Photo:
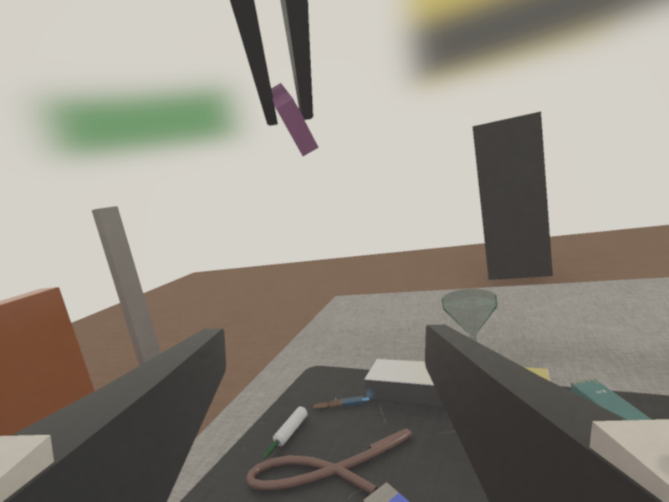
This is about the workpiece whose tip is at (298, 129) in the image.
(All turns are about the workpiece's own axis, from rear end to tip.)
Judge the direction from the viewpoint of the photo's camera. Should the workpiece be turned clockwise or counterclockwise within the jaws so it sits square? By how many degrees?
20° clockwise
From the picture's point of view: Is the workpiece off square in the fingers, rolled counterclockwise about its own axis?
Yes
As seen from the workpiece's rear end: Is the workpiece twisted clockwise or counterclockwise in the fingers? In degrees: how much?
20° clockwise
